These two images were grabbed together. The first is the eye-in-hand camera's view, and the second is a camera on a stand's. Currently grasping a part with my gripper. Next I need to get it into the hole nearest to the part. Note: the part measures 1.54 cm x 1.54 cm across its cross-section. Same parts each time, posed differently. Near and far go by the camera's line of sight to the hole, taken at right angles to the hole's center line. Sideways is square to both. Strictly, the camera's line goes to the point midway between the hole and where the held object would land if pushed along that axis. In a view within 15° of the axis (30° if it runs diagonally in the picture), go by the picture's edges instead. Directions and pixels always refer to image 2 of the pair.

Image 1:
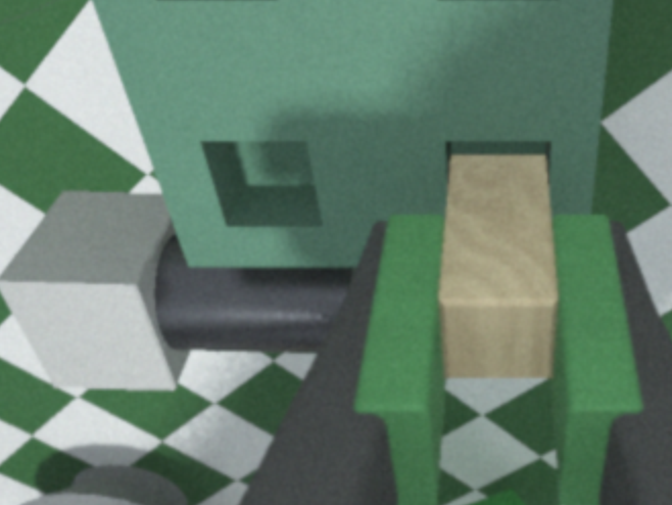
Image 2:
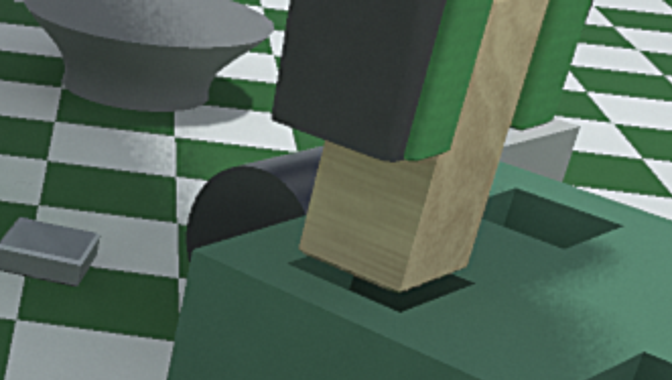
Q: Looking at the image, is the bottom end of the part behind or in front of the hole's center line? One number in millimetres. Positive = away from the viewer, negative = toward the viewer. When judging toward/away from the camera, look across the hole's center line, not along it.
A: 0
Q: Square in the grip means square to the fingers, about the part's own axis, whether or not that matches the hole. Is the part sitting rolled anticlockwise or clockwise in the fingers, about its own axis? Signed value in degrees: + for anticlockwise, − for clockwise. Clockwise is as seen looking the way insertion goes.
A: 0
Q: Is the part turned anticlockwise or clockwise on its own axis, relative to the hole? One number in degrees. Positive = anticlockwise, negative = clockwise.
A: 0
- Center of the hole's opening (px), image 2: (380, 273)

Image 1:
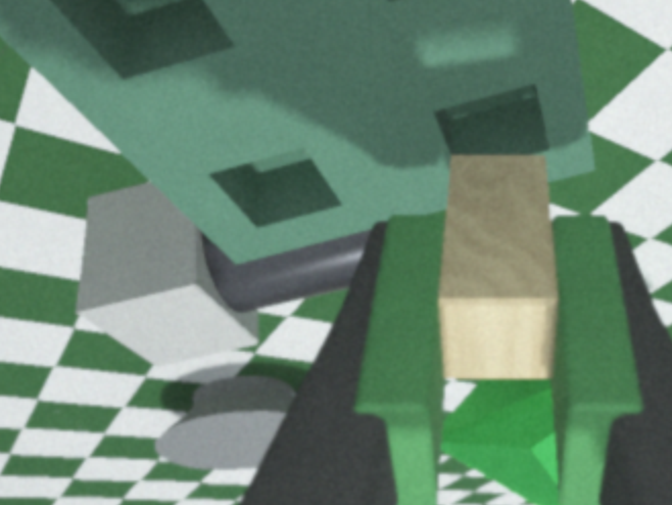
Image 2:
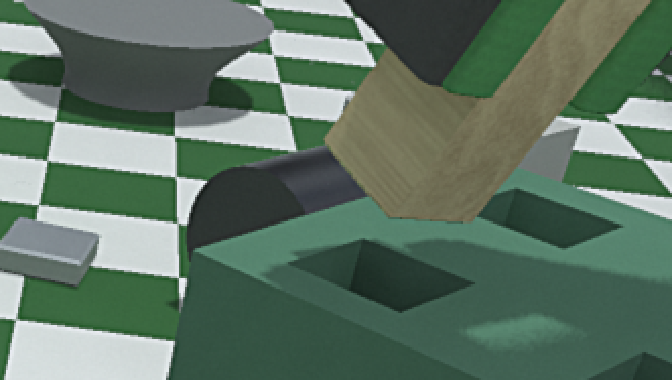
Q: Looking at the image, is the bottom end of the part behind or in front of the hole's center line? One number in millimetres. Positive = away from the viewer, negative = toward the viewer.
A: 3
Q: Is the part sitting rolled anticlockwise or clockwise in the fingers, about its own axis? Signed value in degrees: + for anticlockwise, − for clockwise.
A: 0
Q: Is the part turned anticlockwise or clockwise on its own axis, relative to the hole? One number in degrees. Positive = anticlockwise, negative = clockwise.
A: -13
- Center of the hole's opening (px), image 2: (380, 273)

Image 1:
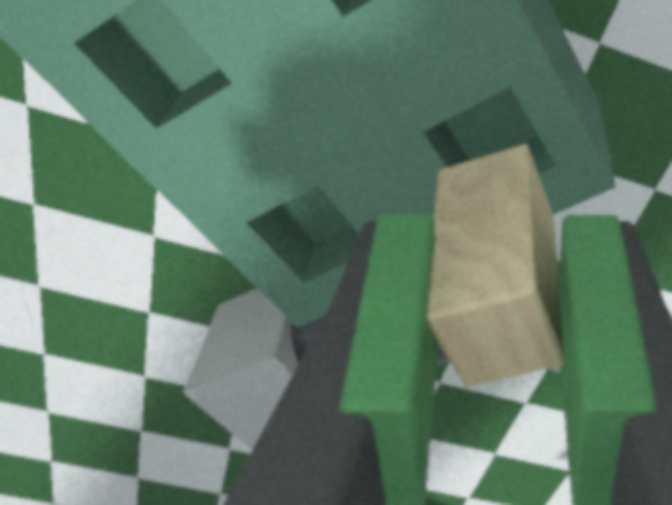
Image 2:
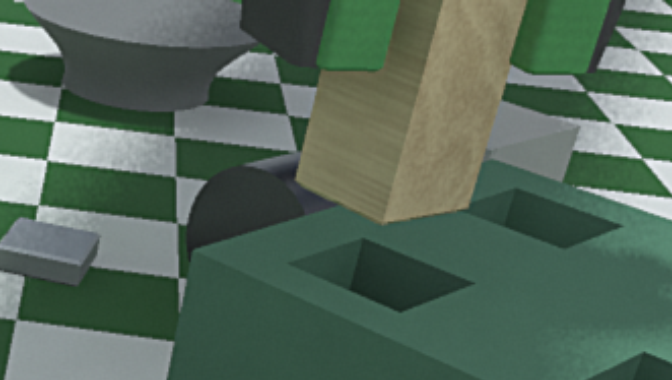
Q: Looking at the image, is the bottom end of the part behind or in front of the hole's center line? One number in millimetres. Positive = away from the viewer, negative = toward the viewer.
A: 2
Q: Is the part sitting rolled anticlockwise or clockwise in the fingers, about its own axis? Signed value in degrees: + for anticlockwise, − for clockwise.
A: 19
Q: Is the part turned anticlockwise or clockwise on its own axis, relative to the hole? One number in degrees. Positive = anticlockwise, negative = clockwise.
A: -10
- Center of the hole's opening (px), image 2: (380, 273)

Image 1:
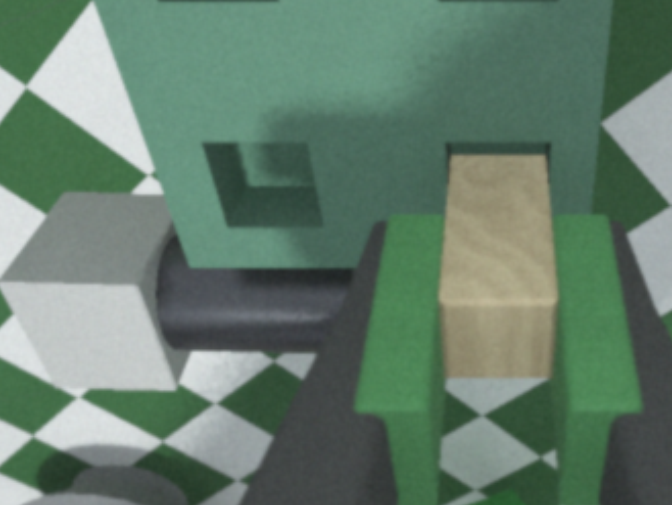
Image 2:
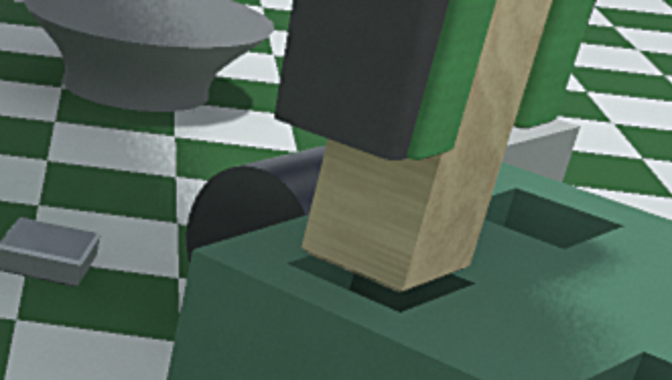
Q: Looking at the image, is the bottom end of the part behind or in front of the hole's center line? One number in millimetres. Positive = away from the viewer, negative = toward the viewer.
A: 0
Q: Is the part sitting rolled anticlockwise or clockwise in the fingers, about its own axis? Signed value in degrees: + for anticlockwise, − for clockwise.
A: 0
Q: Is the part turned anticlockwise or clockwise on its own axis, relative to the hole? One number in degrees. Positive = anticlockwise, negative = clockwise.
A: 0
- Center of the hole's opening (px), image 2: (380, 273)

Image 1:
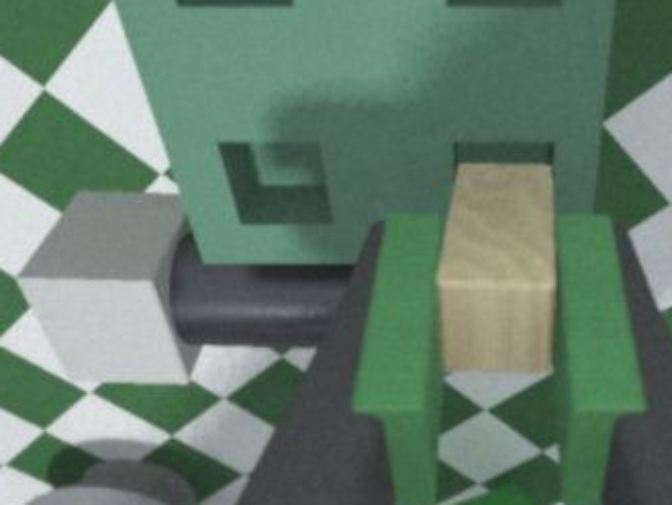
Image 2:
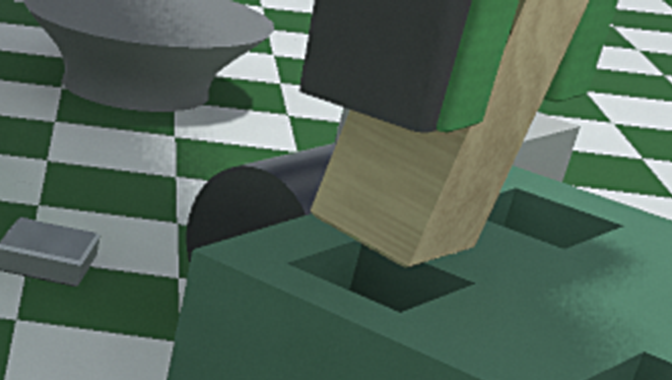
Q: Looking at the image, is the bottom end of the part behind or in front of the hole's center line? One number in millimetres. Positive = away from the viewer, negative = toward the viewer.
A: 0
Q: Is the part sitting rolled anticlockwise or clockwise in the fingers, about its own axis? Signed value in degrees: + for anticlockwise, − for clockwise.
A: 0
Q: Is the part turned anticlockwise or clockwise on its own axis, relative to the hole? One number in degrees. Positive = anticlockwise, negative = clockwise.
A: 0
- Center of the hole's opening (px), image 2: (380, 273)

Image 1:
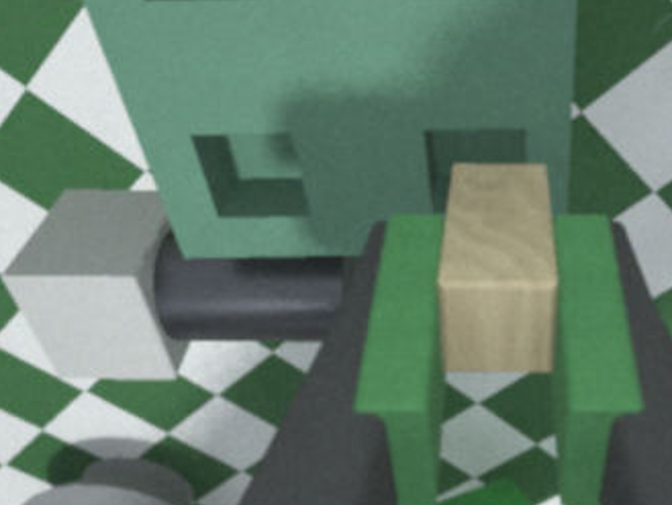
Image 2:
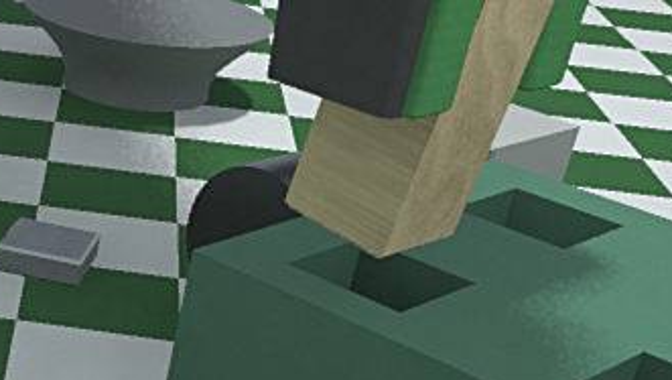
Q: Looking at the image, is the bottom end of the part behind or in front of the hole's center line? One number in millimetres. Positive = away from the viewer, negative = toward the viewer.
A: -3
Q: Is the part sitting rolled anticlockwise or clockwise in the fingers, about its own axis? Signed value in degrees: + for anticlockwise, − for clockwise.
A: 0
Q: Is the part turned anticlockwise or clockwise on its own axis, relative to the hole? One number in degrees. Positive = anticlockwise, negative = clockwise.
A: -1
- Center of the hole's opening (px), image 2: (380, 273)
